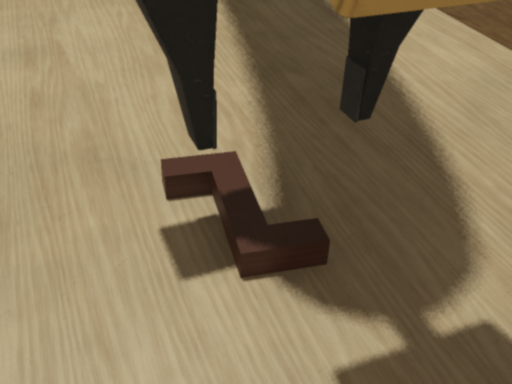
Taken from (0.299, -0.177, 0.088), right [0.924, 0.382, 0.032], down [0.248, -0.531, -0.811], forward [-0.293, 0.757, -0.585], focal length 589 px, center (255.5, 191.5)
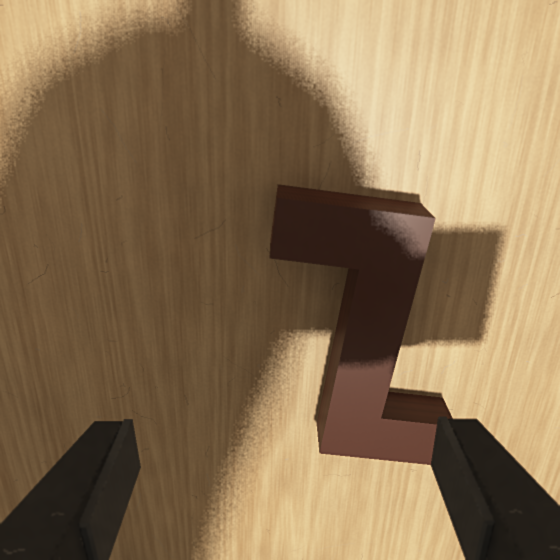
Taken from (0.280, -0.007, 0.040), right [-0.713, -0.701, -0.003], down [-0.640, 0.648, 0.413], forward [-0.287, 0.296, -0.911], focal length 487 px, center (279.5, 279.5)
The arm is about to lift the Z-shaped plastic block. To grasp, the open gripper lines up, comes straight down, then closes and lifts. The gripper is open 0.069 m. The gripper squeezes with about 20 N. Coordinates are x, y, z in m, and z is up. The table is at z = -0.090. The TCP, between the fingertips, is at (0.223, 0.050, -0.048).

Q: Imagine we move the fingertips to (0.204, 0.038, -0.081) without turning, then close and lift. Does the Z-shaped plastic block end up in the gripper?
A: Yes.
